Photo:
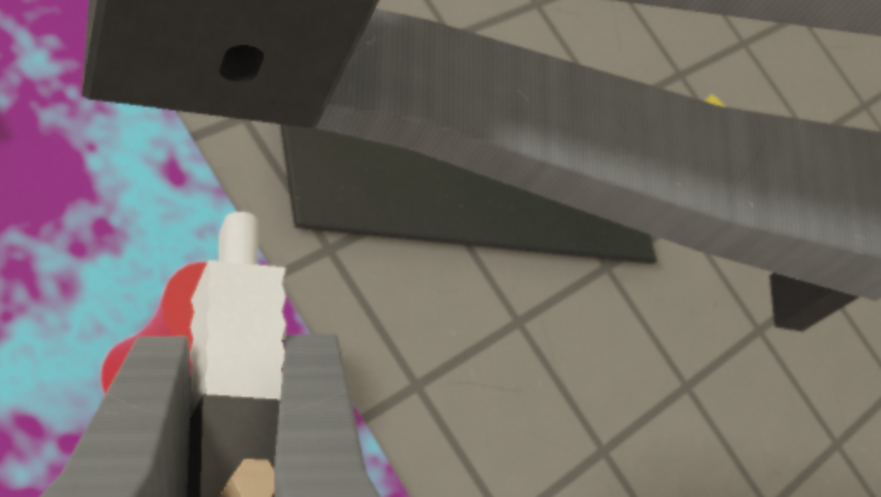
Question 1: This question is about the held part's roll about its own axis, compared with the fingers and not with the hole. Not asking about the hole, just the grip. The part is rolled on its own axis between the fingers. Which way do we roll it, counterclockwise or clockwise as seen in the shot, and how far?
Counterclockwise, 16°
